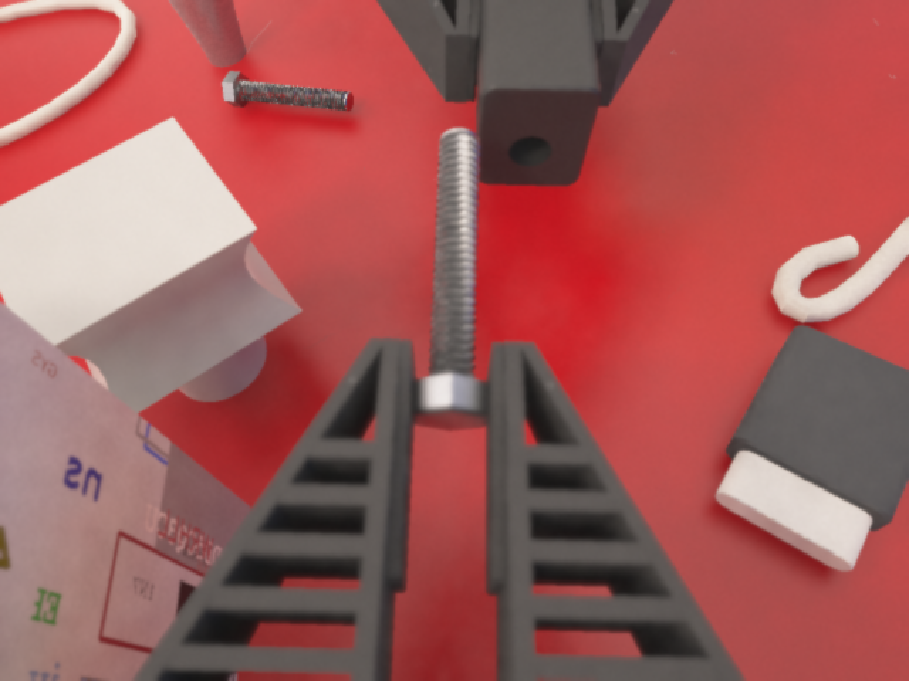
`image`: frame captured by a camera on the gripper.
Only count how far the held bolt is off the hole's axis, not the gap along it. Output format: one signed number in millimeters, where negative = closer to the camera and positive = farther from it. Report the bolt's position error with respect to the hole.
-6
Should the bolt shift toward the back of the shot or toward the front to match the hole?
Toward the back
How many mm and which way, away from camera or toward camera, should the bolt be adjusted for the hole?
6 mm away from the camera.
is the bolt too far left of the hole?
yes
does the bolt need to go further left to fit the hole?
no
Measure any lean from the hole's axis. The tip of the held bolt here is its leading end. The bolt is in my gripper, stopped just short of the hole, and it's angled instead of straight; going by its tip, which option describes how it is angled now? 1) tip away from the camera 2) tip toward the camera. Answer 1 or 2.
2
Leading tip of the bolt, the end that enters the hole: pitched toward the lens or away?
Toward the lens
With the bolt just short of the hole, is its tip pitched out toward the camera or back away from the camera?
Out toward the camera
